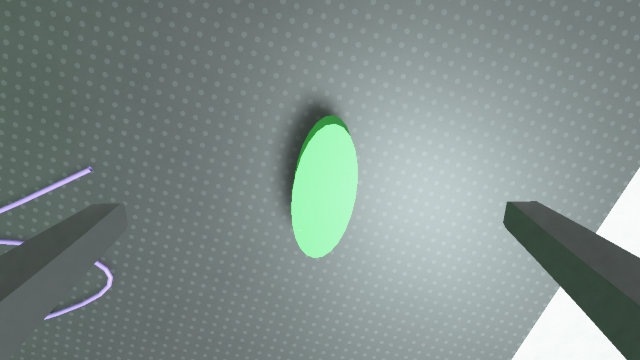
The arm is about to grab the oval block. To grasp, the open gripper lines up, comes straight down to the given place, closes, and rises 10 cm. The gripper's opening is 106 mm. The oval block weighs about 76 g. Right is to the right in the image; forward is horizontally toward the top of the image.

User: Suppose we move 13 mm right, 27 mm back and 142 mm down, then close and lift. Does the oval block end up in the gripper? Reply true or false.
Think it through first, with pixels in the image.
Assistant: Open fingertips: [253, 156] and [417, 155]
Their height above the table: 22 mm
Way in: clear.
The fingers overlap it by 5 mm from their tips.
Width at the pads: 36 mm
Once gripped, the pads press on it about 15° from head-on.
Weight: about 76 g
Center of mass: [323, 187], 25 mm horizontally from the middle of where it's gripped
The pads can hold that.
Answer: true

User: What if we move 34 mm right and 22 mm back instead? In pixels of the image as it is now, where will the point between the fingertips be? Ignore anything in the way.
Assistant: [428, 279]

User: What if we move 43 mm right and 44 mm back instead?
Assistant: [451, 337]
